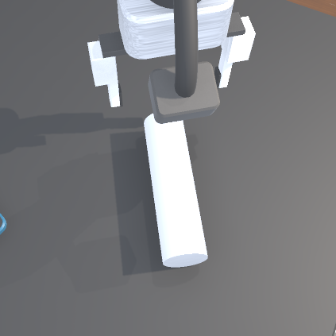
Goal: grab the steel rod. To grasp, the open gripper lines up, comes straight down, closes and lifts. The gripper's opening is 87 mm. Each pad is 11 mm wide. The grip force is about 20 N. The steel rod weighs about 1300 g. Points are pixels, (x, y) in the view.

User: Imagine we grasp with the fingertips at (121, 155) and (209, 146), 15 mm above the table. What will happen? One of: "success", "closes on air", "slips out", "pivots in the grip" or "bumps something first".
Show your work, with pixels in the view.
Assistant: Way in: clear.
The fingers overlap it by 24 mm from their tips.
Width at the pads: 38 mm
Once gripped, the pads press on it head-on.
Weight: about 1300 g
Center of mass: (173, 185), 40 mm horizontally from the middle of where it's gripped
That's more twist than the pads can resist.
Answer: pivots in the grip
